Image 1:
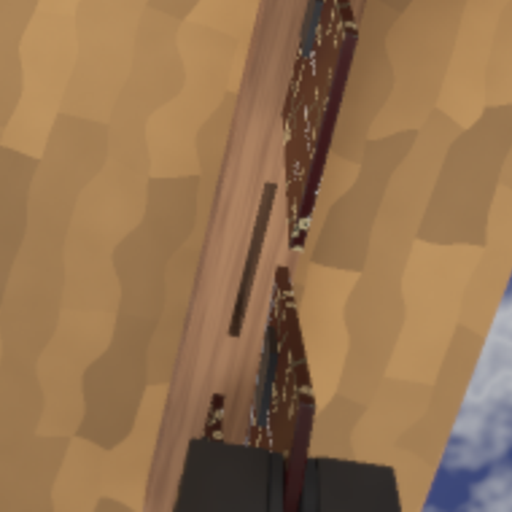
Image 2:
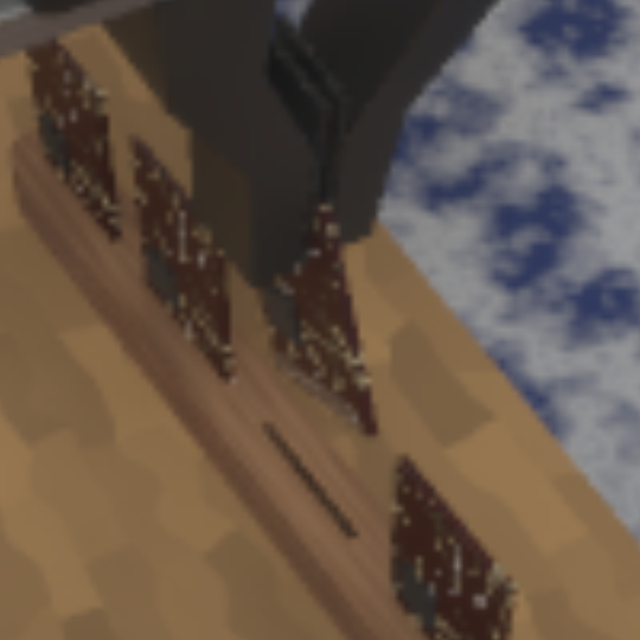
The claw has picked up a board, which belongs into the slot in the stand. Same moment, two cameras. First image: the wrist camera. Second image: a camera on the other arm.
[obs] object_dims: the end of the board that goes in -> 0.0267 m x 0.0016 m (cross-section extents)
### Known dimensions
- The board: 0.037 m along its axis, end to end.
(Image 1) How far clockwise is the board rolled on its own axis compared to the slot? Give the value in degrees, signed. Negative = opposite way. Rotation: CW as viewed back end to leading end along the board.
-1
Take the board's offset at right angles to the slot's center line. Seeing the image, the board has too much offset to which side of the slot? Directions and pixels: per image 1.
The right
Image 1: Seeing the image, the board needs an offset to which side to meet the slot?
The left
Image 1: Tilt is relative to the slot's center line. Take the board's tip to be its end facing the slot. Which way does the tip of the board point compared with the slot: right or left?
Left
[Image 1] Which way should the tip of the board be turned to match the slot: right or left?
Right
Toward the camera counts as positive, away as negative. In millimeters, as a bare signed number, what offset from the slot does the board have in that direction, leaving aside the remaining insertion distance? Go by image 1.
-2.3
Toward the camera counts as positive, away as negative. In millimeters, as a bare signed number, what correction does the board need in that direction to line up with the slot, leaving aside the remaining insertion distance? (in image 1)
2.3
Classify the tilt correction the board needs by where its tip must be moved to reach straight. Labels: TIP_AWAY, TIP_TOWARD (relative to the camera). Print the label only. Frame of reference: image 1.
TIP_TOWARD
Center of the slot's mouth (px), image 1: (252, 261)
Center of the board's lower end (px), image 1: (263, 369)
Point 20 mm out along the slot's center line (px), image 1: (250, 360)
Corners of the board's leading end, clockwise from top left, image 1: (276, 264), (288, 266), (250, 477), (238, 475)
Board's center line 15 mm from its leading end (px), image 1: (269, 430)
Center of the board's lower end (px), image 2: (326, 400)
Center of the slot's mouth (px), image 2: (308, 479)
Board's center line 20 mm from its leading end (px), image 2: (300, 284)
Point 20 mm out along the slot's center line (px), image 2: (307, 394)
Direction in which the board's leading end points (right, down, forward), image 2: [0.14, 0.75, 0.65]
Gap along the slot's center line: 19.0 mm
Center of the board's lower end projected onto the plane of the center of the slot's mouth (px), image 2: (326, 481)
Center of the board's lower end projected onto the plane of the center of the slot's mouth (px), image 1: (263, 274)
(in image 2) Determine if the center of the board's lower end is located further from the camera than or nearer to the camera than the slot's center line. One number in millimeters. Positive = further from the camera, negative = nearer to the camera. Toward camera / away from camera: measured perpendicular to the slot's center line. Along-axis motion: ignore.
-0.4
